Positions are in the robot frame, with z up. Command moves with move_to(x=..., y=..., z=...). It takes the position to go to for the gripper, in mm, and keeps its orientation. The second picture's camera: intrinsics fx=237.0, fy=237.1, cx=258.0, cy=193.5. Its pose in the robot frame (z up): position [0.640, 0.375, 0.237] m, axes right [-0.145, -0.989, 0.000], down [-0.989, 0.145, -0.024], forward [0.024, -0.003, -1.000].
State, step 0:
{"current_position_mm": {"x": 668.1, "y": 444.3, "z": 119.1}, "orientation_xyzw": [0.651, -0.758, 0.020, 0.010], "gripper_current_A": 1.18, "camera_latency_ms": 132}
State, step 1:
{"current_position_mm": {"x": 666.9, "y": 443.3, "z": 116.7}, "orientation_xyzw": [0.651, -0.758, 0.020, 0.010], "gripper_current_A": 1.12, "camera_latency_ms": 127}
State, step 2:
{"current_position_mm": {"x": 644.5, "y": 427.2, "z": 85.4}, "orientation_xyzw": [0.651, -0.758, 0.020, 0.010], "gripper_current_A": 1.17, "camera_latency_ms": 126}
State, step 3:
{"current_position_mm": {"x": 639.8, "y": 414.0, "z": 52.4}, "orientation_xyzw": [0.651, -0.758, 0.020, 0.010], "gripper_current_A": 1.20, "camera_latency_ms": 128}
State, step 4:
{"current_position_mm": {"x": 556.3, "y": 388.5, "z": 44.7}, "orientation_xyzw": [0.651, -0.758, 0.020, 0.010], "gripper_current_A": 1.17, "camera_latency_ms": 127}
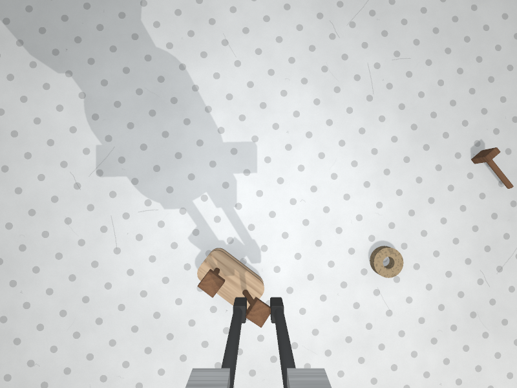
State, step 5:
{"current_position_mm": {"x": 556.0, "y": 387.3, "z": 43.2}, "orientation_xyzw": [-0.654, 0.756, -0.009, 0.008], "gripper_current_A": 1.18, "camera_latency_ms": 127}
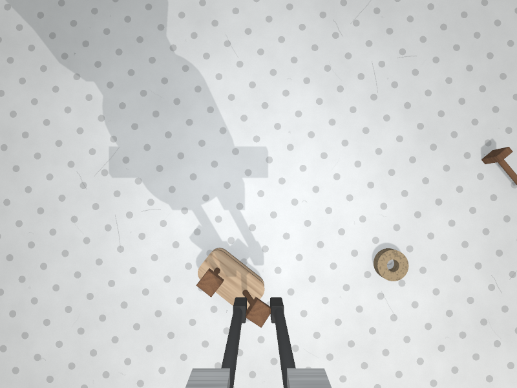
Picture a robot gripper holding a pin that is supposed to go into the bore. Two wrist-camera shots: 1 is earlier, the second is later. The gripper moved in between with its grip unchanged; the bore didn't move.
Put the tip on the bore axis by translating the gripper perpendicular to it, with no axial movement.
move_to(x=554.4, y=387.5, z=43.2)

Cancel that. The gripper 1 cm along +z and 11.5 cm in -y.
move_to(x=556.0, y=272.3, z=53.2)

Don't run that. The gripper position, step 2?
{"x": 644.5, "y": 427.2, "z": 85.4}
